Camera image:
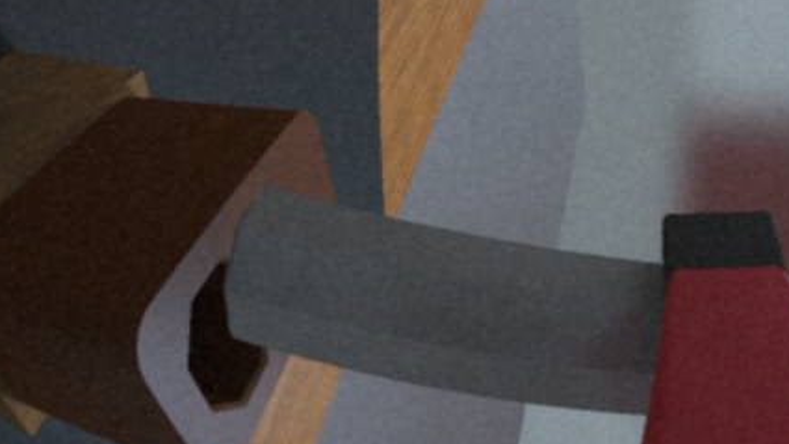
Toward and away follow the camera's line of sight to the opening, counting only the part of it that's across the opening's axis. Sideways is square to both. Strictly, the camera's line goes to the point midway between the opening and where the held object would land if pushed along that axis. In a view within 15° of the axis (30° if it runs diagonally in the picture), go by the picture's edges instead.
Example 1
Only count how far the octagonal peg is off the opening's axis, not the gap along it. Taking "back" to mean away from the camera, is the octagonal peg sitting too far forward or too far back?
too far forward

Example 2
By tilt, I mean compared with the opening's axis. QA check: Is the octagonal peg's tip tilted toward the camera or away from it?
The tip is tilted 13° toward the camera.

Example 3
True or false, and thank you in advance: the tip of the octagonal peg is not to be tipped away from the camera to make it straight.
False

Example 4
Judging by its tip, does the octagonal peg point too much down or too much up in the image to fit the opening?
up

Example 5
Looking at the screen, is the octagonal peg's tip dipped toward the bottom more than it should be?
No

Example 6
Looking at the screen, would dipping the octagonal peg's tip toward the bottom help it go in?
Yes

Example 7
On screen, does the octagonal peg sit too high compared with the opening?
Yes
